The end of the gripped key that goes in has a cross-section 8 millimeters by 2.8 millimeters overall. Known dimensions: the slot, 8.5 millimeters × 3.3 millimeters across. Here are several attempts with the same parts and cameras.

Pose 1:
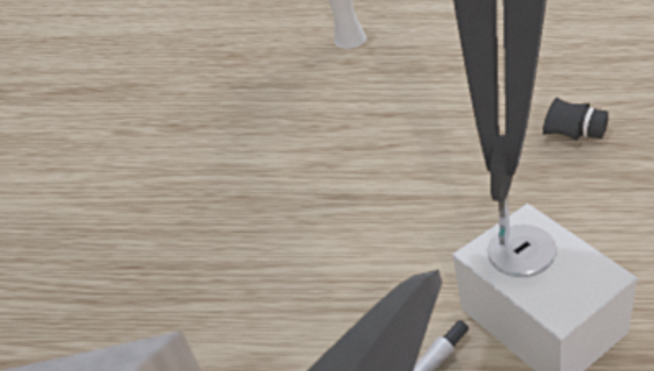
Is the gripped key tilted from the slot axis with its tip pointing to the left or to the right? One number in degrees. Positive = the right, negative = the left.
-3
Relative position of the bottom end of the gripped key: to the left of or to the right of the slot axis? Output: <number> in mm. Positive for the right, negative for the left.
-8
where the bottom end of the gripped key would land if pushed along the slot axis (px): [504, 248]

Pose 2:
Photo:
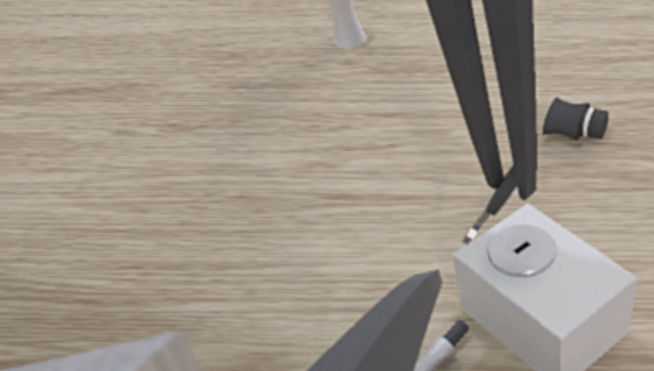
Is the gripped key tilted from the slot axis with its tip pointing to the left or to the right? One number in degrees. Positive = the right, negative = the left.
-32
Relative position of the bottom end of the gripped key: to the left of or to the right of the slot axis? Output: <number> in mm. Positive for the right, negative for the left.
-24
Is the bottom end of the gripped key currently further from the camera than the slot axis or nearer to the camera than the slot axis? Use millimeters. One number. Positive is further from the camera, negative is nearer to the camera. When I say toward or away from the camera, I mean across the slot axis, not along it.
6
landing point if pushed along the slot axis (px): [464, 243]

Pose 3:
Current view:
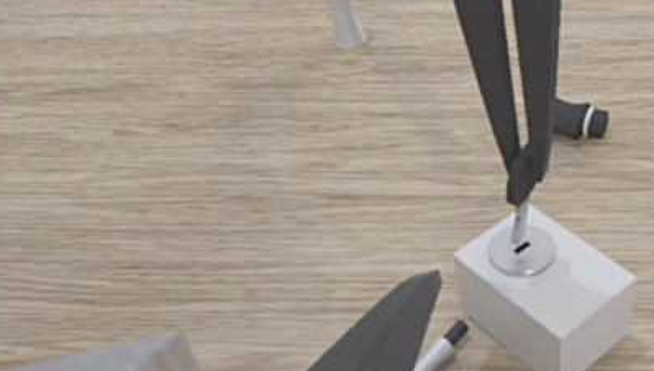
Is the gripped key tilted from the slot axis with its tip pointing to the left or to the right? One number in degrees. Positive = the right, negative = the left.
-7
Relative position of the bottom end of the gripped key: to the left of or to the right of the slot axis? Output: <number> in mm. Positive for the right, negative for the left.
-2
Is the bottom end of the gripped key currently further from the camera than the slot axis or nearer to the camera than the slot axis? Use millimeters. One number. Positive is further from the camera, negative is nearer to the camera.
-3
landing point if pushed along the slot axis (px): [517, 252]

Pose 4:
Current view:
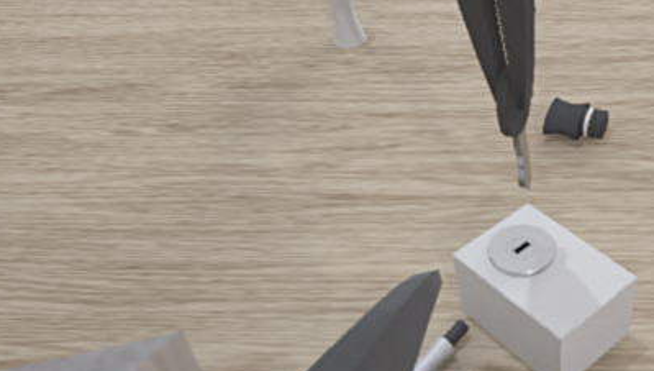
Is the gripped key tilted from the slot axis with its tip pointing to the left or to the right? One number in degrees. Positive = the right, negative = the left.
4
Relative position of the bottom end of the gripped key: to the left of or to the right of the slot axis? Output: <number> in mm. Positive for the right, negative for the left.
3
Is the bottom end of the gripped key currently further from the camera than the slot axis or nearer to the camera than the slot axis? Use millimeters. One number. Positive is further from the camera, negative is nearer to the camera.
4
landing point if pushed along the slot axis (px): [527, 240]

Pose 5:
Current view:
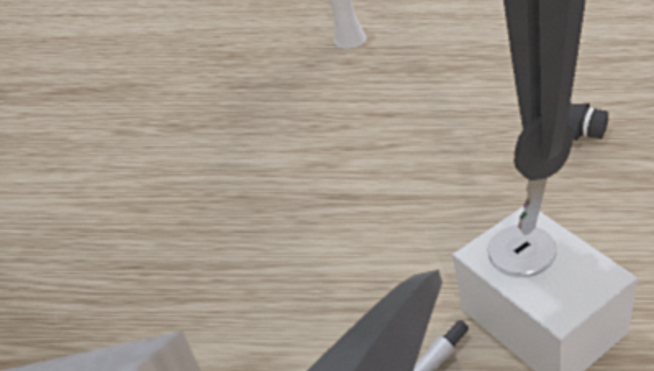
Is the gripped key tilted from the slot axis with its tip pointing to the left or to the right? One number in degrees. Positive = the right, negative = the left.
-13
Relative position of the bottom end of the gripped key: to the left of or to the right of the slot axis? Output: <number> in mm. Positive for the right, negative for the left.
1
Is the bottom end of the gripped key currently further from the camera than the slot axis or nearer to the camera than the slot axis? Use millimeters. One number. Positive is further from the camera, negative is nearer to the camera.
-5
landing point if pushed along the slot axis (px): [525, 255]

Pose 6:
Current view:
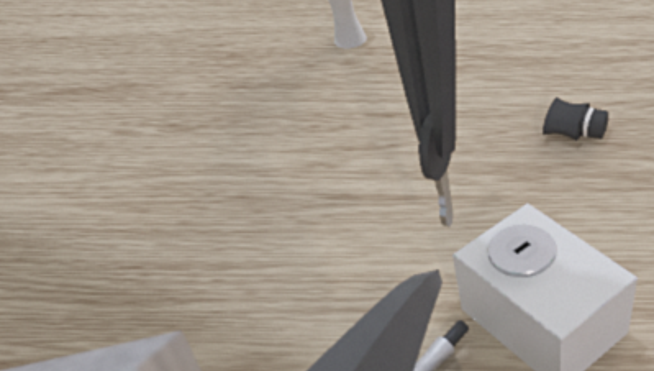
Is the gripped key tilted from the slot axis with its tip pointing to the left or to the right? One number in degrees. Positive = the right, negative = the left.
-1
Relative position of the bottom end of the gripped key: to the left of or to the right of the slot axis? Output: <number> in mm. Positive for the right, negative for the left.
-30
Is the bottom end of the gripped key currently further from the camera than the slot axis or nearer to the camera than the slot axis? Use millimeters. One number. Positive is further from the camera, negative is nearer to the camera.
6
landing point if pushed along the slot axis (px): [451, 244]

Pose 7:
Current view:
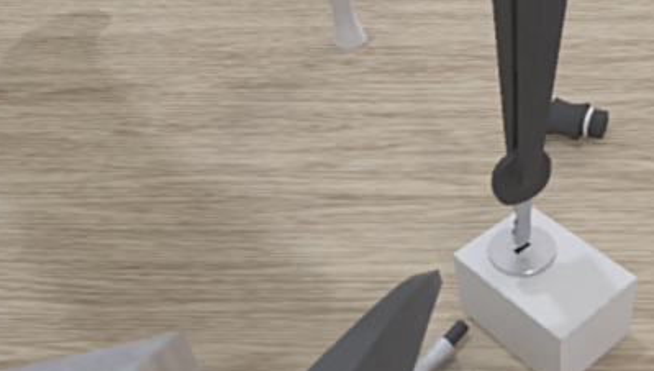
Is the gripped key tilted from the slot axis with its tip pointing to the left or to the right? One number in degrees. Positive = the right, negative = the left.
-3
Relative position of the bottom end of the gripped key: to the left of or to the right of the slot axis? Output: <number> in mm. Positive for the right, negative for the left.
-1
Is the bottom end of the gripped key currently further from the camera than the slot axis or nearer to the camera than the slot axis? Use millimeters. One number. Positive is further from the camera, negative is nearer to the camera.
-2
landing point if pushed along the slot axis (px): [520, 251]

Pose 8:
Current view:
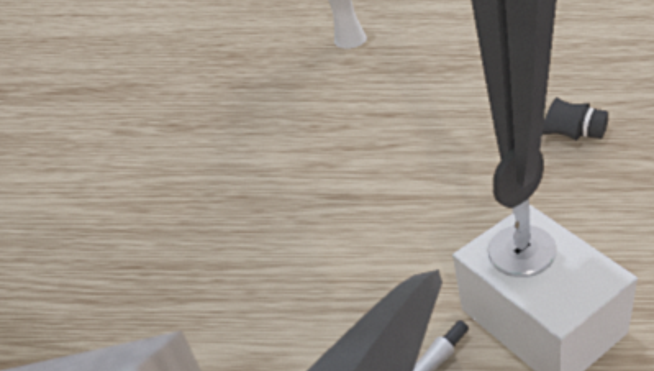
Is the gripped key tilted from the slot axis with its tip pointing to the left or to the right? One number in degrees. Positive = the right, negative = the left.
0
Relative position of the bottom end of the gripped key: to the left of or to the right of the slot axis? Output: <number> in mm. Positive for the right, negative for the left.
0
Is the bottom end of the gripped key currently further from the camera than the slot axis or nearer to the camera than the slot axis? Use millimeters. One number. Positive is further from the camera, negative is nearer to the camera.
0
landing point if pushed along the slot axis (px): [522, 247]
